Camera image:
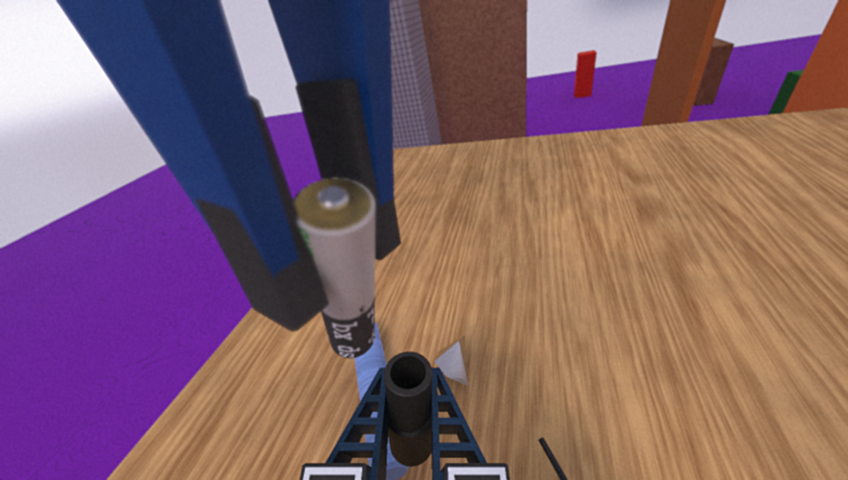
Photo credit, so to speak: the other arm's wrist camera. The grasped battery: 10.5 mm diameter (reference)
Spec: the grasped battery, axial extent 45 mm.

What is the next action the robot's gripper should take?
Swing the grasped battery's back end 3.7° left and 15.9° away from the camera, pivoting on its tip. Move the grasped battery 13.5 mm right and 5.9 mm away from the camera. Then push it straight in.
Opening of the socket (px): (408, 371)
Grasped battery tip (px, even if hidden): (352, 336)
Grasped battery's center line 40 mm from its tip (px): (336, 223)
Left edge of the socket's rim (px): (390, 375)
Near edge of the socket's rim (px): (411, 388)
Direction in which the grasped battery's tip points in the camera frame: [-0.12, 0.64, 0.76]
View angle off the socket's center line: 31.5°
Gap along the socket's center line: 29.1 mm
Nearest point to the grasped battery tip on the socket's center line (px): (404, 308)
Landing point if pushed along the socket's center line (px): (366, 399)
